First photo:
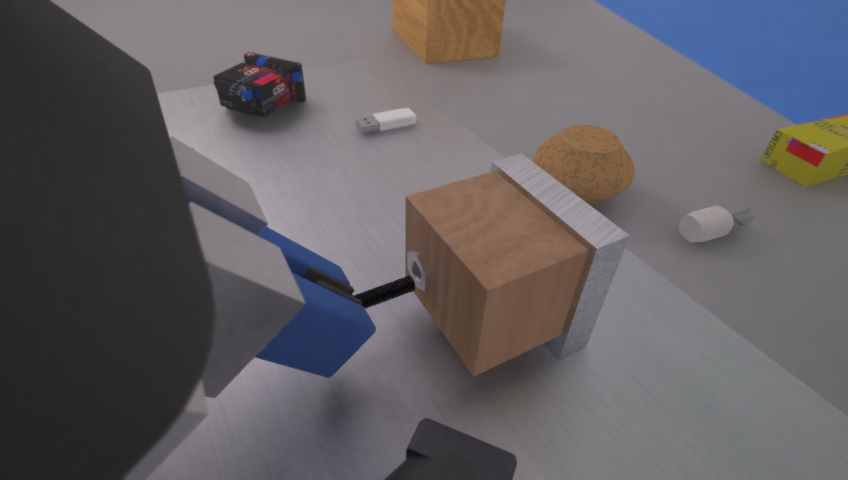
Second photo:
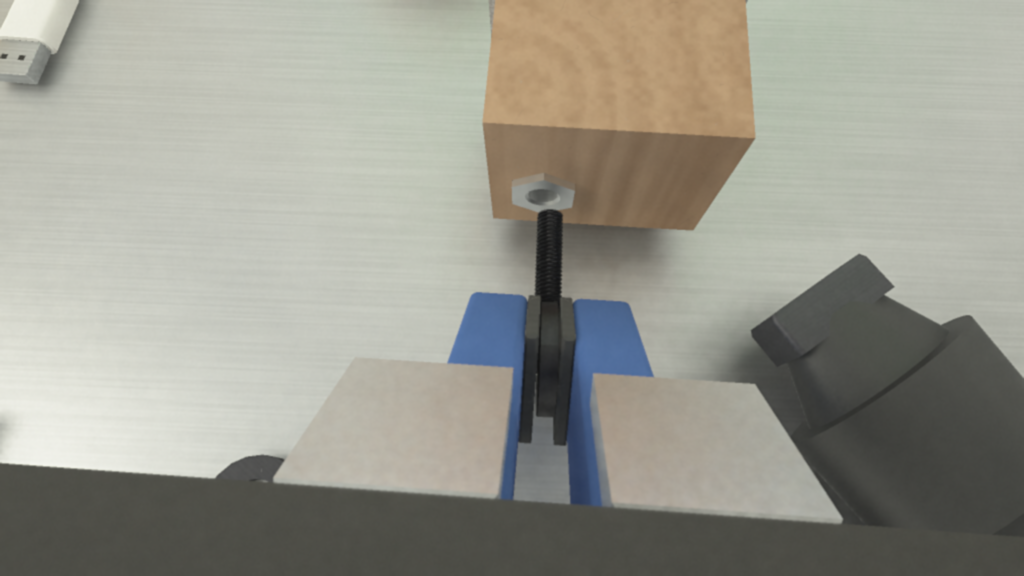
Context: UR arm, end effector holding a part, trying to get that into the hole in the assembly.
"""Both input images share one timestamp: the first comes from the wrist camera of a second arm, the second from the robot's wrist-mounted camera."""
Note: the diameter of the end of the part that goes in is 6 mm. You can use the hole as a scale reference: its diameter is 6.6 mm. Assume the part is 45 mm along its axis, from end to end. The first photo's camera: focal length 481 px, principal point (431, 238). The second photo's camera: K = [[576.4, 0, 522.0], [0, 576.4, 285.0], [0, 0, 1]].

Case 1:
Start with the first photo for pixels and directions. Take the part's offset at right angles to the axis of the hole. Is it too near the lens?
No
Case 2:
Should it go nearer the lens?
Yes
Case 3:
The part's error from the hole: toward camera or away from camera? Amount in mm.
Away from camera, 0.8 mm.
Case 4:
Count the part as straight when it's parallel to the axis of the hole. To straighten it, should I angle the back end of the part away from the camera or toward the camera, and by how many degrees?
Away from the camera, 2 degrees
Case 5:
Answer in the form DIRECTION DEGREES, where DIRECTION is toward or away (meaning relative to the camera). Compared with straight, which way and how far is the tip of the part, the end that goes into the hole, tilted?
away 2
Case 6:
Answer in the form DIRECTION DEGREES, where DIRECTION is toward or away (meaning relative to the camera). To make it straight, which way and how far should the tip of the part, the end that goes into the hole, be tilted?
toward 2
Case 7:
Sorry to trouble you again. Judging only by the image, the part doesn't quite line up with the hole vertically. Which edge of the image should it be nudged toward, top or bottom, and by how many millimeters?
Top, 3.3 mm
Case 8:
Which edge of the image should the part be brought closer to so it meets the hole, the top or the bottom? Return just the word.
top
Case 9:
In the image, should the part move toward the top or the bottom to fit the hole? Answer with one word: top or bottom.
top
